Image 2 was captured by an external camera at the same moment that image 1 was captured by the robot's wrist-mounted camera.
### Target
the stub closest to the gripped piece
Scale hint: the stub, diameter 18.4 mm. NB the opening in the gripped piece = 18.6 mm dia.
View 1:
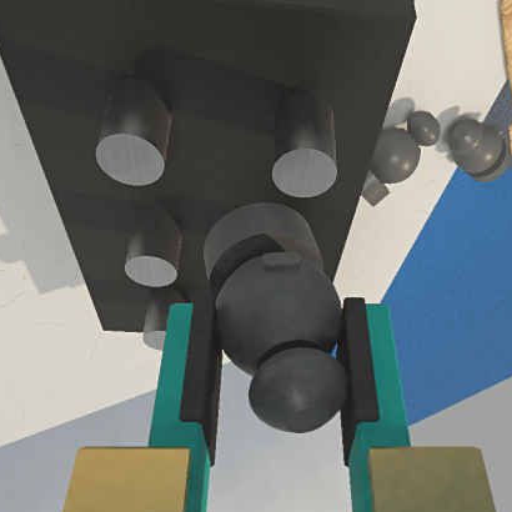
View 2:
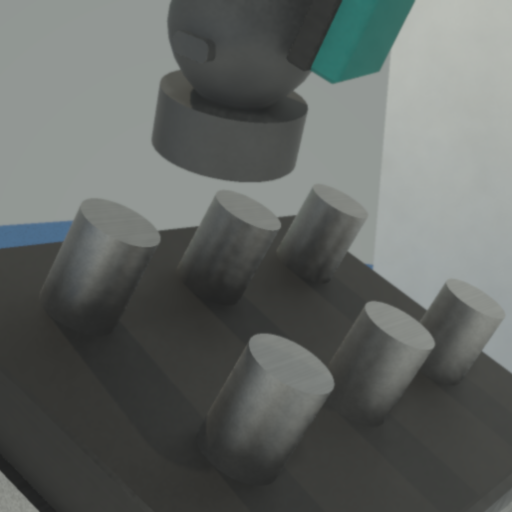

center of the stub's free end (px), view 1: [304, 174]
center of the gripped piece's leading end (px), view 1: [258, 248]
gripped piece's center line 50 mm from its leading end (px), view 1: [302, 402]
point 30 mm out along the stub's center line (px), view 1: [306, 258]
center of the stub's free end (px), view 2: [120, 222]
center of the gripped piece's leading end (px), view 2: [223, 151]
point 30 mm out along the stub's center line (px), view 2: [181, 97]
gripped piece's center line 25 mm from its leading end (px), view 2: [246, 29]
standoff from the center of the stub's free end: 25.0 mm
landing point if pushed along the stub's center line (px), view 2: [170, 253]
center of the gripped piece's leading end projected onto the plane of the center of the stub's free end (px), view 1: [260, 180]
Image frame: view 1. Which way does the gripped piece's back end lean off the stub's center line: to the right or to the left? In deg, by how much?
right, 12°
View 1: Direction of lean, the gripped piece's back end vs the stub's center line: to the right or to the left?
right
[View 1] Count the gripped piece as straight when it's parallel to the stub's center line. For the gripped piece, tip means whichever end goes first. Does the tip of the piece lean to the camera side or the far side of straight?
It leans to the far side, by 11°.
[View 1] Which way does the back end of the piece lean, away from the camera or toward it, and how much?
Toward the camera, 11 degrees.
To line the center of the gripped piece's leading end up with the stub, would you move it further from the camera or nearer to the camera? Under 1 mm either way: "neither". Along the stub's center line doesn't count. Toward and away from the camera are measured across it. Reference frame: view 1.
nearer
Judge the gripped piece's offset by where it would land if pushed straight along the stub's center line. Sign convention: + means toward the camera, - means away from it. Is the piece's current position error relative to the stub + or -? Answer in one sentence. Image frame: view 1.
The error is -.
